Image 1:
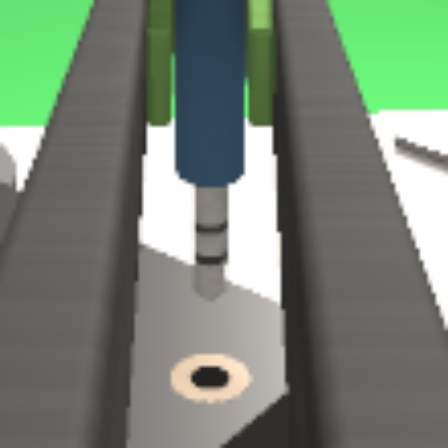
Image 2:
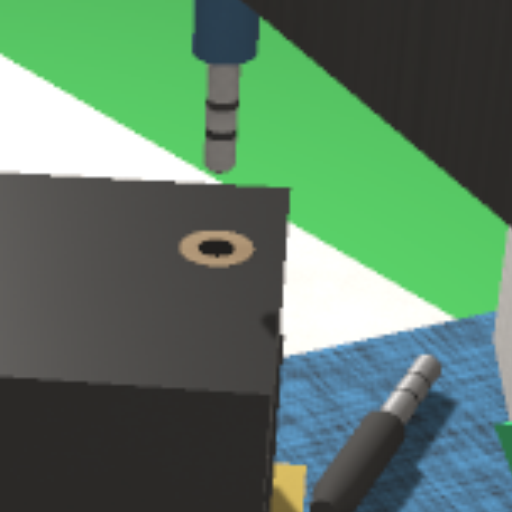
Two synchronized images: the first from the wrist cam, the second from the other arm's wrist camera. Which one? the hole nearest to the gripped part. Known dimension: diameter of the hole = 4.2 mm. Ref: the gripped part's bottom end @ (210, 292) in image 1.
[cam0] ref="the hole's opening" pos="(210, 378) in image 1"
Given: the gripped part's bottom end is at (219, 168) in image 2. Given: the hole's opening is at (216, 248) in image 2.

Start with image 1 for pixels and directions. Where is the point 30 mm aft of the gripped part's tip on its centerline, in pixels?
(210, 25)
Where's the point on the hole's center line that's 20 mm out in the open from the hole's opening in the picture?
(211, 207)
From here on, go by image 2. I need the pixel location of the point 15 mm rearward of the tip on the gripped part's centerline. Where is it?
(225, 43)
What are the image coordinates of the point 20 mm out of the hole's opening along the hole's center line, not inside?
(224, 87)
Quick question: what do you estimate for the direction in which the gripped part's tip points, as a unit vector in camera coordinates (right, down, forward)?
[0.03, 0.82, 0.57]
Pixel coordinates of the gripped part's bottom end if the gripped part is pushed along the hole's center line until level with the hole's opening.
(215, 247)
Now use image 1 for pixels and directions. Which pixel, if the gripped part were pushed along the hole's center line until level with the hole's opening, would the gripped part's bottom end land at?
(209, 377)
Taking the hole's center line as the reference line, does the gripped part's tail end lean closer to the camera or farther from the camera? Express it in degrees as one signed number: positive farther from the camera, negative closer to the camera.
0
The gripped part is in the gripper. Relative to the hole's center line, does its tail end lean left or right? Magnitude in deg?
0°
